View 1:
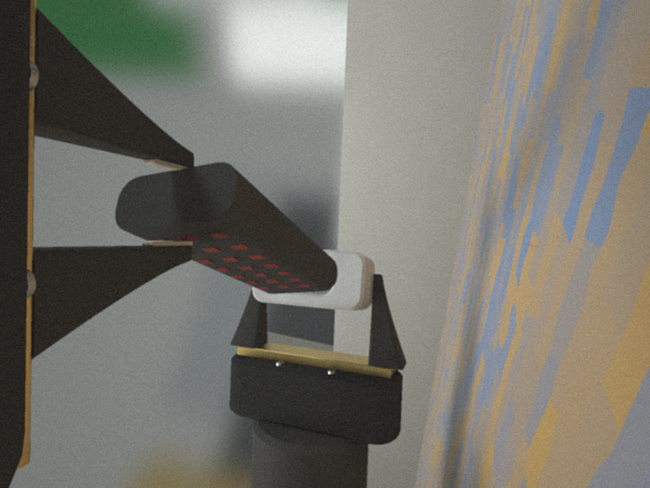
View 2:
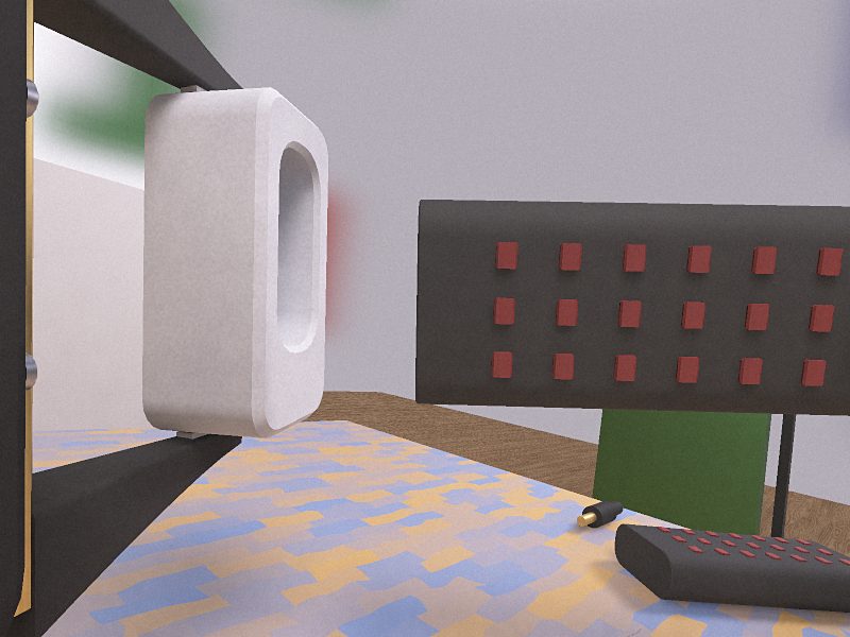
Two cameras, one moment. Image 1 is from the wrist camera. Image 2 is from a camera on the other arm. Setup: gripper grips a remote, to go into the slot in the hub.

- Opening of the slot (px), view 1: (298, 276)
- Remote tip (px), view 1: (298, 275)
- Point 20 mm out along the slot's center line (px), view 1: (284, 274)
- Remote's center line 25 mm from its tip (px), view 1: (278, 262)
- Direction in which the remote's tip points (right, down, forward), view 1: [0.32, 0.30, 0.90]
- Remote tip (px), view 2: (418, 302)
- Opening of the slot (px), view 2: (300, 249)
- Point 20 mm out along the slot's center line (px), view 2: (387, 249)
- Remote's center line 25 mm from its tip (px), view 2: (536, 305)
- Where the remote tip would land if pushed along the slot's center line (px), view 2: (299, 299)
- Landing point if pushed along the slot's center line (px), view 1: (316, 278)
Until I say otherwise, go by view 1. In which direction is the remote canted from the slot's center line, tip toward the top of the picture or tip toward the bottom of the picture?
Down
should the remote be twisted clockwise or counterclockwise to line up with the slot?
clockwise
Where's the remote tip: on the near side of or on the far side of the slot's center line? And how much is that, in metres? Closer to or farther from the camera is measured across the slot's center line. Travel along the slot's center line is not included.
Near side, 0.0113 m
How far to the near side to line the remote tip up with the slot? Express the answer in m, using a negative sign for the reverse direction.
-0.0113
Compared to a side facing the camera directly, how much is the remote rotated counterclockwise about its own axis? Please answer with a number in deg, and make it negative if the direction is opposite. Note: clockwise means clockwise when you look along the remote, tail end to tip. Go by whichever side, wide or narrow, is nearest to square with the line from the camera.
33
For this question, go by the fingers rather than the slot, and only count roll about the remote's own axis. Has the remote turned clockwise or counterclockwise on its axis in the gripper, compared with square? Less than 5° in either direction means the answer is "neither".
Counterclockwise
